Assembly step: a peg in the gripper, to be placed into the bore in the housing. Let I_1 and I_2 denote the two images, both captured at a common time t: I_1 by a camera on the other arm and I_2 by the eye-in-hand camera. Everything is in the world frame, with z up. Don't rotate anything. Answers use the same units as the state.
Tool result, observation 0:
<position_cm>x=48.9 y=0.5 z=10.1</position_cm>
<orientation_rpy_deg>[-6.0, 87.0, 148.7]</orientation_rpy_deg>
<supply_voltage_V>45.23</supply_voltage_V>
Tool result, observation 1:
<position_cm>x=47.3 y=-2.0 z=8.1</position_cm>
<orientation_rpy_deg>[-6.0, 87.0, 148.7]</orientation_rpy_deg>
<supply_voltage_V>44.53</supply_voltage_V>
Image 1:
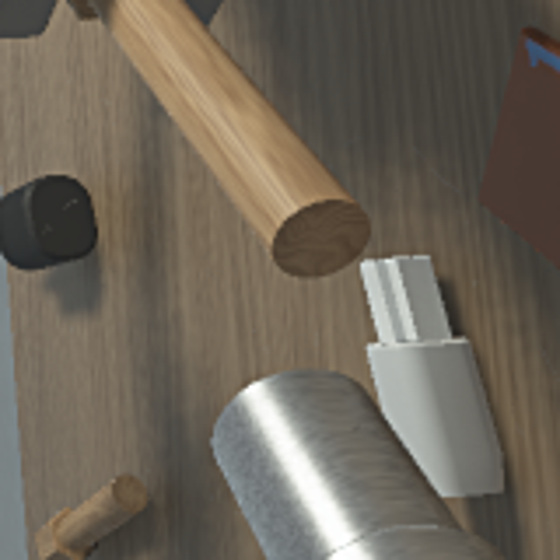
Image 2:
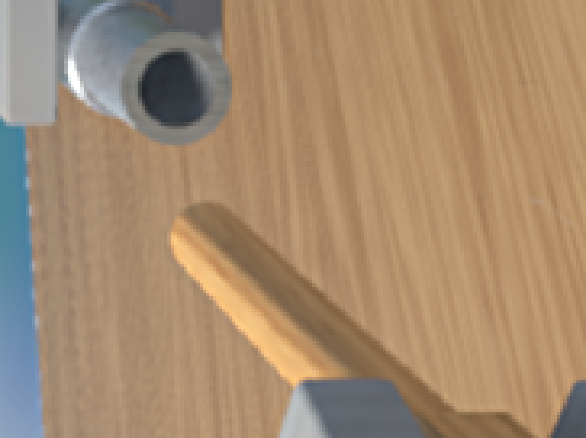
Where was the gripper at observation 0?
x=48.9 y=0.5 z=10.1

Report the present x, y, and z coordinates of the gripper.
x=47.3 y=-2.0 z=8.1

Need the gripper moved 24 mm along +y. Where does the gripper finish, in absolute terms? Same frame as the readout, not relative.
x=47.3 y=0.4 z=8.1
